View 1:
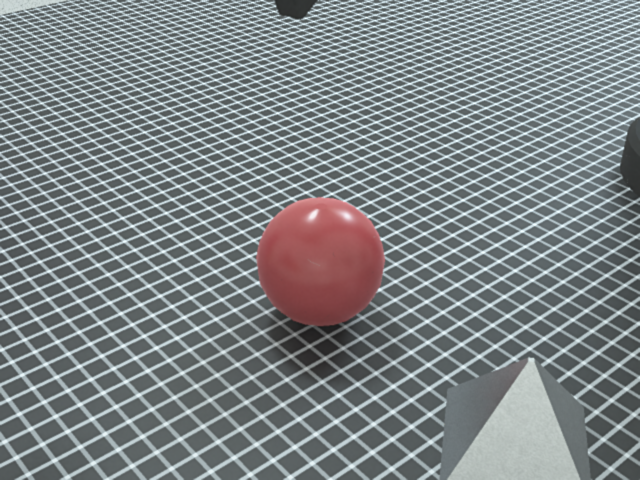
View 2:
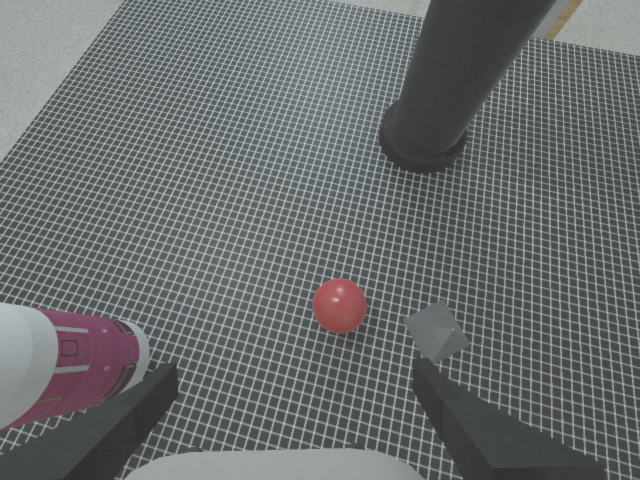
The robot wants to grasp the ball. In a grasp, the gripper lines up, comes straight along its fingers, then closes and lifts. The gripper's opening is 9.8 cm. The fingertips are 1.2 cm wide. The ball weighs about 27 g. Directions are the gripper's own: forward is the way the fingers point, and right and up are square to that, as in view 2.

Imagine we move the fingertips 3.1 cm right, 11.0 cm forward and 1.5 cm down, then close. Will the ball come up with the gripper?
Yes.
